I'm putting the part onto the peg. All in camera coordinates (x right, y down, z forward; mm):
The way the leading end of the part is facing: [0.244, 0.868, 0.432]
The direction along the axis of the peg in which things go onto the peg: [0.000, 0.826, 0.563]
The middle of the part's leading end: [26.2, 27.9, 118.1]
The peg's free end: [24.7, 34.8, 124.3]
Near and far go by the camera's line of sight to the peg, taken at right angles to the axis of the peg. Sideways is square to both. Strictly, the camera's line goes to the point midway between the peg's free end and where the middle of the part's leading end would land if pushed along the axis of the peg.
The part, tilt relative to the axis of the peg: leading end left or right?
right
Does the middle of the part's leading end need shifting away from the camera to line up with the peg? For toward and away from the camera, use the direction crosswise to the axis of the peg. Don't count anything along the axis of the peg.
yes
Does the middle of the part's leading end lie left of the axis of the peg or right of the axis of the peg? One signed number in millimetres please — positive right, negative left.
1.8
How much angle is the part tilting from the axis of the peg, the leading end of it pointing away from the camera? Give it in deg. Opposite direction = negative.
-3
